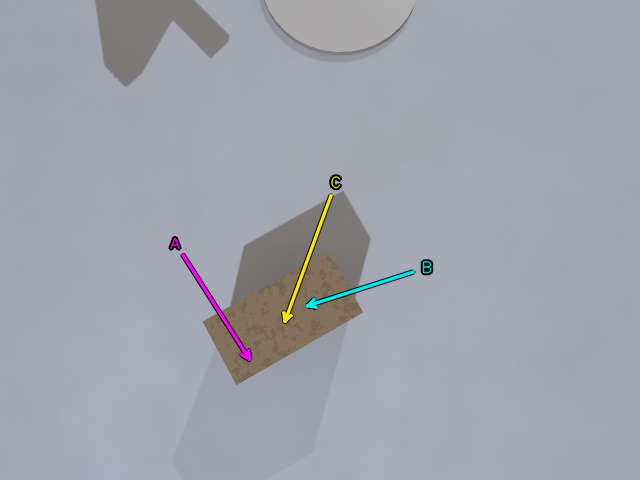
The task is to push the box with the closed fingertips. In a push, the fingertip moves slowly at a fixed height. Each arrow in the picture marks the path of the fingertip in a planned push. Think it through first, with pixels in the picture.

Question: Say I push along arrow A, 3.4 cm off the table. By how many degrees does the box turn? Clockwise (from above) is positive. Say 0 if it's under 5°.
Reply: Center of mass: (287, 312)
Path: (183, 255) to (249, 359)
Looking along the push, its line passes 2.6 cm right of the center of mass.
Pushing on the right turns it counterclockwise.
Answer: -51
